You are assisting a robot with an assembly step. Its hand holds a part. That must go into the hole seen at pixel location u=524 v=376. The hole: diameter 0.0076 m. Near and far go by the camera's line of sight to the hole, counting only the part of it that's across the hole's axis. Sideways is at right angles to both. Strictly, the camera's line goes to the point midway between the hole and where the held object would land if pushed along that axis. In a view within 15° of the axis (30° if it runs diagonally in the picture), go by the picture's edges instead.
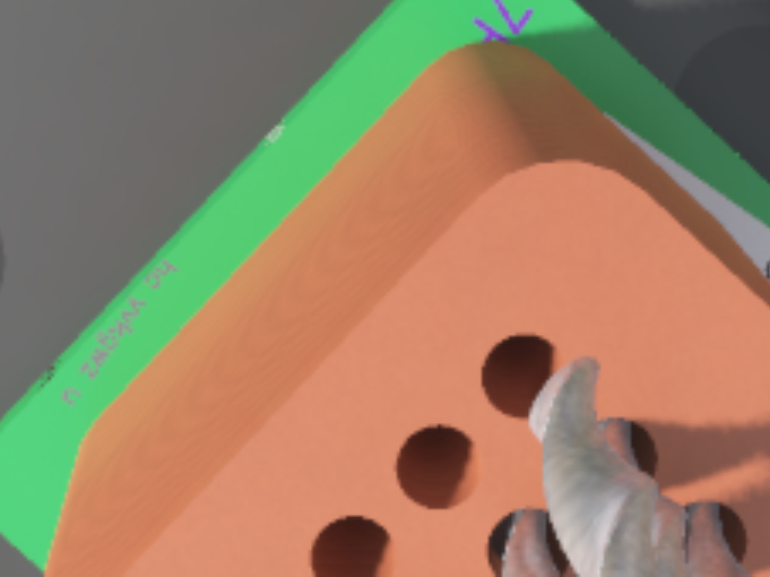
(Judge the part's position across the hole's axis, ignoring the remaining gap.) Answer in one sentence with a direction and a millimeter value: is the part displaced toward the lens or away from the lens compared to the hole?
It is displaced 7 mm toward the lens.
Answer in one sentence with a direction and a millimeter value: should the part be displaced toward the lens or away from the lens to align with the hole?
It should be displaced 7 mm away from the lens.
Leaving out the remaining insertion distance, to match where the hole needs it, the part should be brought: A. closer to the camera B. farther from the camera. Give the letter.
B
